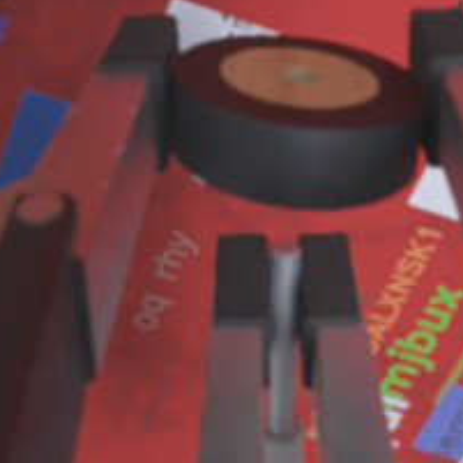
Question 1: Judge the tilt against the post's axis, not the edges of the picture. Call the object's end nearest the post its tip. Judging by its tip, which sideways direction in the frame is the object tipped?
Left
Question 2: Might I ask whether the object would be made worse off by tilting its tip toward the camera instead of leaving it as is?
Yes
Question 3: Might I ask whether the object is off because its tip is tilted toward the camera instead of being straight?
Yes
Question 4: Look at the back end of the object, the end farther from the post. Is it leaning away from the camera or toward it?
Away
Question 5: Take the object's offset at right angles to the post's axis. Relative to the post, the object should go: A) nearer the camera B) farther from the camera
B
